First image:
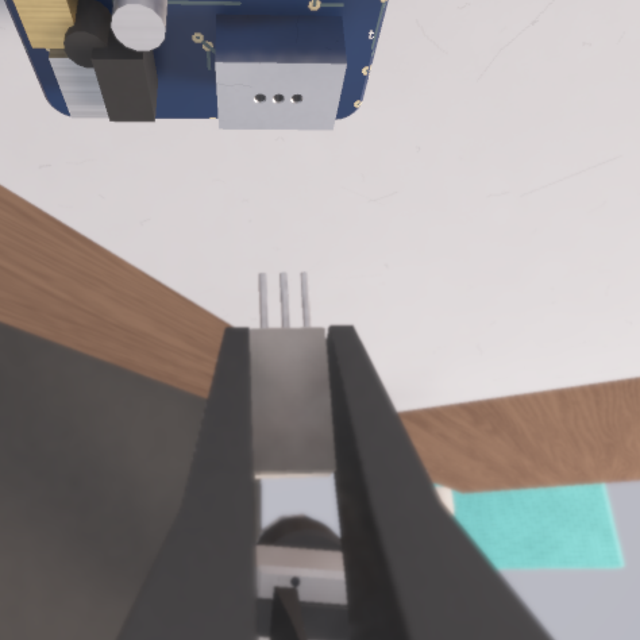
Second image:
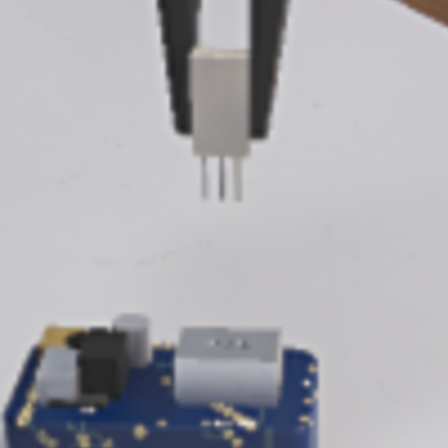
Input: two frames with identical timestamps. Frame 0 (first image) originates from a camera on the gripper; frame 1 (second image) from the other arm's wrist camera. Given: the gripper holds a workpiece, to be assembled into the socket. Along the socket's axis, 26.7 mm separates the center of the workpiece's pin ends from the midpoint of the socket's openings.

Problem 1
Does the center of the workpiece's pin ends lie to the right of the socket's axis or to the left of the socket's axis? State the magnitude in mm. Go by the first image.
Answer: 0 mm
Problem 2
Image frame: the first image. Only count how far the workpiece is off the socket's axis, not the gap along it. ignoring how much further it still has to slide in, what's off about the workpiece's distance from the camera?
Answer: it's too far
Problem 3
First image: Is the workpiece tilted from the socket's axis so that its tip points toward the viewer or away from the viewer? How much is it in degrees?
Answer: 0°
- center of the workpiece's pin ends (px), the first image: (283,274)
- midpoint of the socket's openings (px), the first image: (278,98)
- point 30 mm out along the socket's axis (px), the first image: (285,293)
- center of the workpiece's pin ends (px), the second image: (222,199)
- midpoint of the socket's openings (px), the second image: (228,344)
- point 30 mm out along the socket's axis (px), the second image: (223,177)
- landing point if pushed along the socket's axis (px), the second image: (227,347)
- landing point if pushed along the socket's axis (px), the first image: (277,105)
